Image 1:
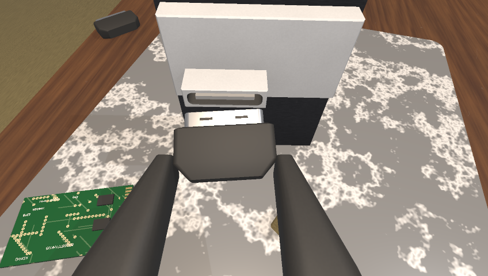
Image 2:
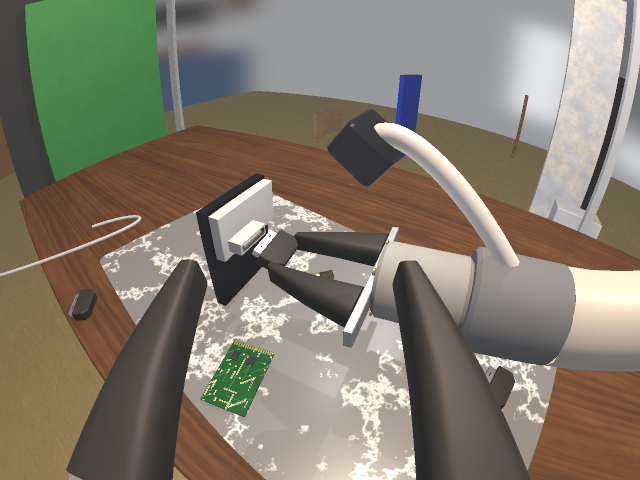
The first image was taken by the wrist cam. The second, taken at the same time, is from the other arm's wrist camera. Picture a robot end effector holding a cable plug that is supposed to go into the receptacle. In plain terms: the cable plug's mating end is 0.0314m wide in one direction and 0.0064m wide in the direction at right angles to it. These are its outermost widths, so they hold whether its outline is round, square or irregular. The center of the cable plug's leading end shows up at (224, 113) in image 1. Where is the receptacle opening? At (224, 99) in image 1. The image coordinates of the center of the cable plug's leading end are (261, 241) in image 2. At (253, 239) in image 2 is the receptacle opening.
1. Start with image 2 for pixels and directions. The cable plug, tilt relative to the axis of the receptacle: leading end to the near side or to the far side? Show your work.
If it were straight, the cable plug would be seen about 61° from end-on
It's seen about 77° from end-on
Its tail end leans 77 - 61 = 16° to the far side, so its leading end points to the near side
=> Near side
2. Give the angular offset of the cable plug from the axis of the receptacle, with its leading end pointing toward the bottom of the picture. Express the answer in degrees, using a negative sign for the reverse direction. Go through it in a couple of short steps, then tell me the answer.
Leading end at (261, 241)
20 mm back along its center line: (283, 253)
If it were straight, that would be at (283, 248)
The difference has a component of 5.0 px toward the bottom of the picture
At about 1.25 px/mm, that's 5.0 / 1.25 = 4.0 mm
Its tail end leans asin(4.0 / 20) = 12° that way, so its leading end points toward the top of the picture
=> -12
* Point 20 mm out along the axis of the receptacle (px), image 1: (222, 137)
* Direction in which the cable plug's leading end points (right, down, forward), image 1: [-0.06, -0.95, 0.30]
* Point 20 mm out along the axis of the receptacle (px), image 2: (274, 245)
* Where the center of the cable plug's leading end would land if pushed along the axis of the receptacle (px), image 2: (253, 239)
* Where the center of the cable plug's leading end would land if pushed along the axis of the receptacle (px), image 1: (224, 99)
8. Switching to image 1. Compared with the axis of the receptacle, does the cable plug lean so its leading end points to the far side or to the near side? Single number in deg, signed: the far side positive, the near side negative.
-19
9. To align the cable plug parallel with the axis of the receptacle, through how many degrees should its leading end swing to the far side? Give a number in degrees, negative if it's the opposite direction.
19
